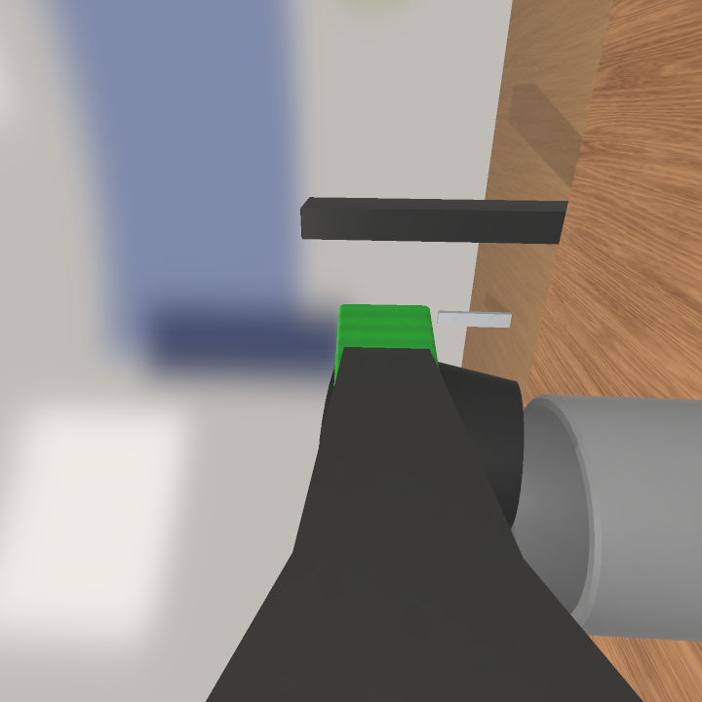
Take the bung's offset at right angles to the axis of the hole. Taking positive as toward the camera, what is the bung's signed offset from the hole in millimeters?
-3.1 mm
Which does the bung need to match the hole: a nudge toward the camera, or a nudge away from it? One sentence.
It needs a nudge toward the camera.
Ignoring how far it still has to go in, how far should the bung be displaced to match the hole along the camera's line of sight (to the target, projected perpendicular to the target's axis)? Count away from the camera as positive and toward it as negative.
-3.1 mm
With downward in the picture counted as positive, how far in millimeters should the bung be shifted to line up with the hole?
+5.9 mm
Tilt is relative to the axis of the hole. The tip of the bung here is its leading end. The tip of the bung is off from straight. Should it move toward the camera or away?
away
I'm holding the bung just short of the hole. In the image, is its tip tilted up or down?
Down
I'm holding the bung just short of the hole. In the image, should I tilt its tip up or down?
Up
